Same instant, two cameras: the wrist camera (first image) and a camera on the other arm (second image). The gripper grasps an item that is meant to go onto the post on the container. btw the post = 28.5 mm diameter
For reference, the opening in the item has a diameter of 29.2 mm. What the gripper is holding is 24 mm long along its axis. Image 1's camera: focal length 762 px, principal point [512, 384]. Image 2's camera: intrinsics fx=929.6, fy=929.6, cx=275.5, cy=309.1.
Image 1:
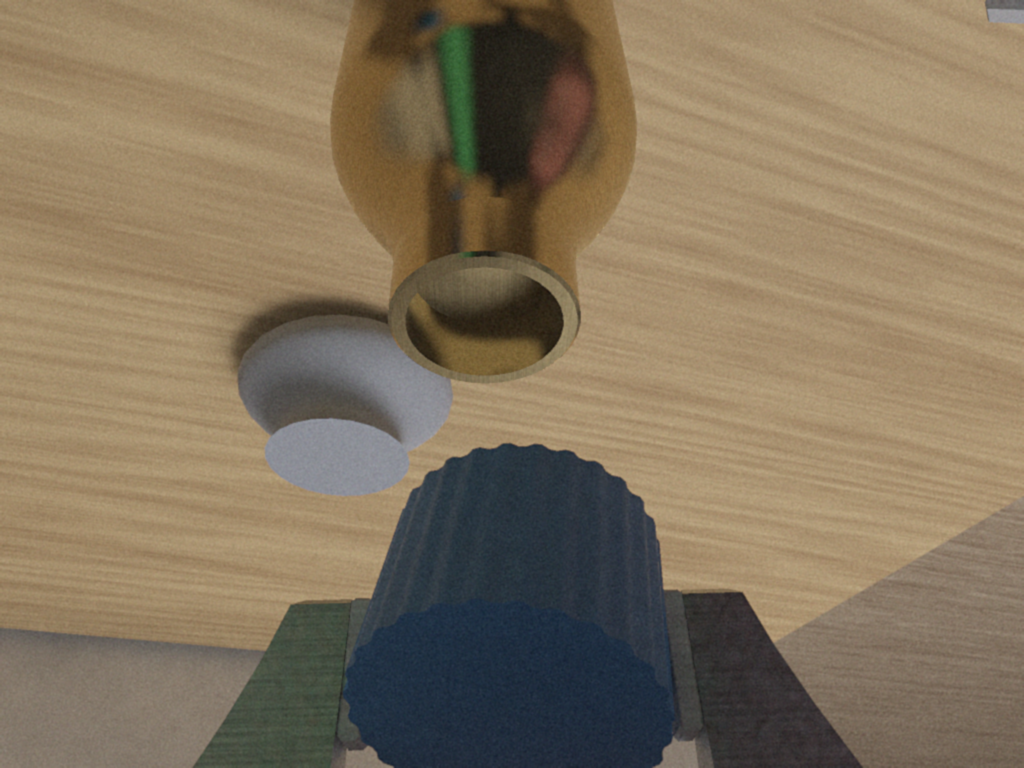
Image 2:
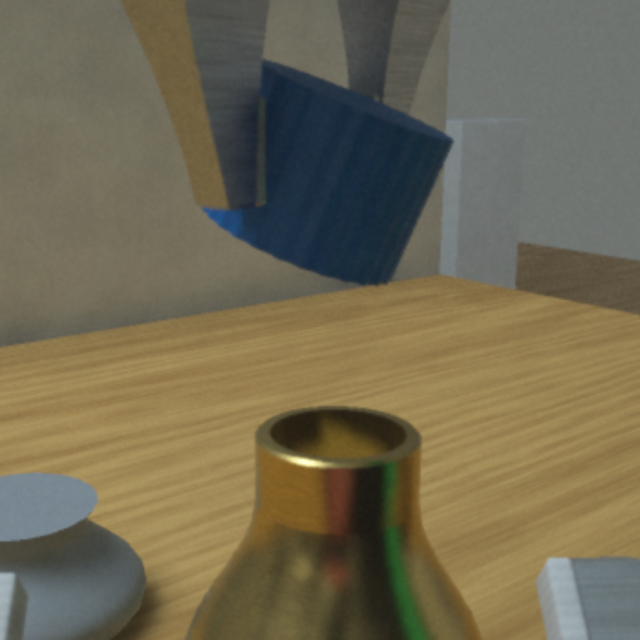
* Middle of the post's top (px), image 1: [484, 326]
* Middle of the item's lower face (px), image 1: [527, 549]
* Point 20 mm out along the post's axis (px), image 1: [484, 438]
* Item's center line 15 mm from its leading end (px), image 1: [514, 645]
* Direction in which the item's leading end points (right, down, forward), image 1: [0.11, -0.51, 0.85]
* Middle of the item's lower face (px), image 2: [297, 239]
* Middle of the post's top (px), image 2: [337, 432]
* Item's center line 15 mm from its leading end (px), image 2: [332, 152]
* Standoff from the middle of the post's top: 33.5 mm
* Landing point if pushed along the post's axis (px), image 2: [295, 435]
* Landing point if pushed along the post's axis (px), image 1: [519, 348]
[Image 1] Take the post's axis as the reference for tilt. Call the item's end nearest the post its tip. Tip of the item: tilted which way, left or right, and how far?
7° to the right
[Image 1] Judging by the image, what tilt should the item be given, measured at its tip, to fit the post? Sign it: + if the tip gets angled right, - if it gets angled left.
-7°
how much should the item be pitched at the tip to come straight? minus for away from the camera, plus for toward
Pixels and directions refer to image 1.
+21°
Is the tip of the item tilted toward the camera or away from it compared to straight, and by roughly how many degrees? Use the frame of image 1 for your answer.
Away from the camera, 21°
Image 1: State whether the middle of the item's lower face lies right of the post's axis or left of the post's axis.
Right
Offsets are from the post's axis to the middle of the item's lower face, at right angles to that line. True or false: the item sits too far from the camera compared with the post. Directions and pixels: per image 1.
True
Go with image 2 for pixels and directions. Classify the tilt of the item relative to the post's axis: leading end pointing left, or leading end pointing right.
Left
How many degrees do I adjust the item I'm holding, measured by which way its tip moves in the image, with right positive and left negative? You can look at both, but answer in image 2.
22°
